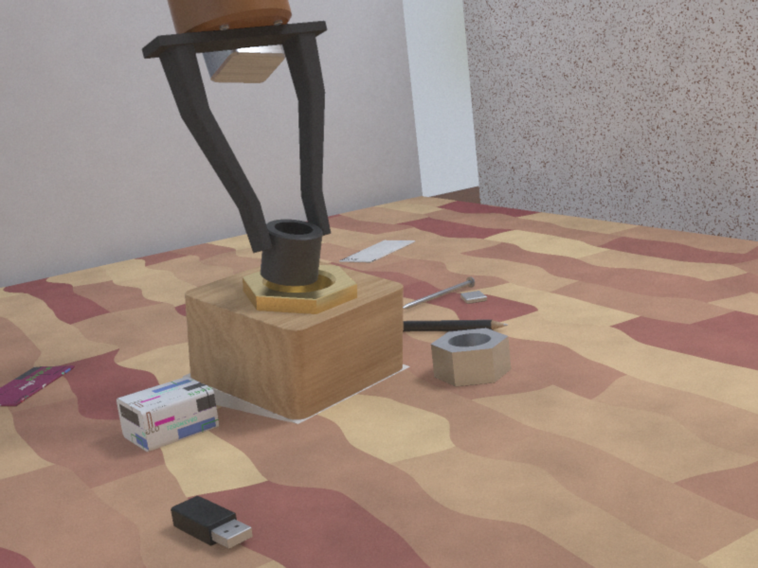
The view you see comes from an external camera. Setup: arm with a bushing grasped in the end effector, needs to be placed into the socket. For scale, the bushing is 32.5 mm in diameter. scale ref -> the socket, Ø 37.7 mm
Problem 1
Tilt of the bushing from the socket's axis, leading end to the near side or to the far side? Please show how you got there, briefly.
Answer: If it were straight, the bushing would be seen about 71° from end-on
It's seen about 69° from end-on
Its back end leans 71 - 69 = 2° to the near side, so its leading end points to the far side
Final answer: far side
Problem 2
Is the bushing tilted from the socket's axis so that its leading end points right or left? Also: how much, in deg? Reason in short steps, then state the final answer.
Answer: Leading end at x=288, y=275
20 mm back along its center line: x=292, y=241
If it were straight, that would be at x=287, y=241
The difference has a component of 4.4 px right
At about 1.81 px/mm, that's 4.4 / 1.81 = 2.4 mm
Its back end leans asin(2.4 / 20) = 7° that way, so its leading end points left
Final answer: 7 deg left
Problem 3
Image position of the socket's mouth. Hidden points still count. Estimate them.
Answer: x=299, y=280
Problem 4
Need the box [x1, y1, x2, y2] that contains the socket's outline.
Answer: [266, 269, 332, 291]
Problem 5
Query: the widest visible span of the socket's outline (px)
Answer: 66
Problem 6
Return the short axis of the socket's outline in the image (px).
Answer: 22
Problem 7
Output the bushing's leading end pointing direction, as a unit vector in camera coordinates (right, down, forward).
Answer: [-0.13, 0.92, 0.36]
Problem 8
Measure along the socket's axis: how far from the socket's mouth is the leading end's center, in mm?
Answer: 4.0 mm
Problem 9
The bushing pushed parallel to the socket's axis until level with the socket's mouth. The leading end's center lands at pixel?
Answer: x=289, y=281
